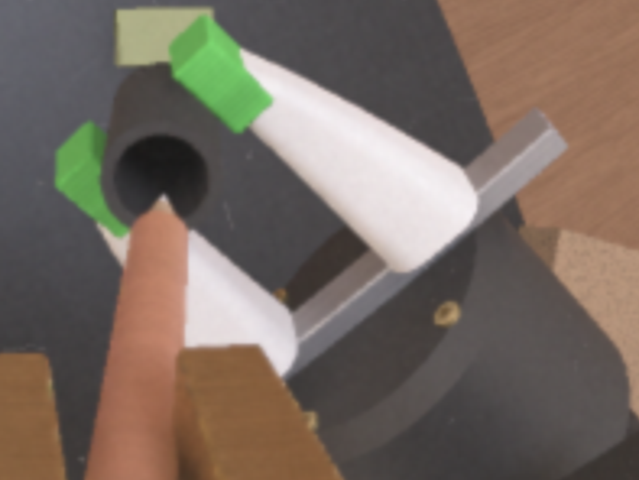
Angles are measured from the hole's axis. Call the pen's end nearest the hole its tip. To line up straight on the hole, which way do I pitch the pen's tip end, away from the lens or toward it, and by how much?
Toward the lens, 4°
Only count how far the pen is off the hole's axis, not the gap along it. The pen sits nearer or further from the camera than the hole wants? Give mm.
Nearer, 0.9 mm.
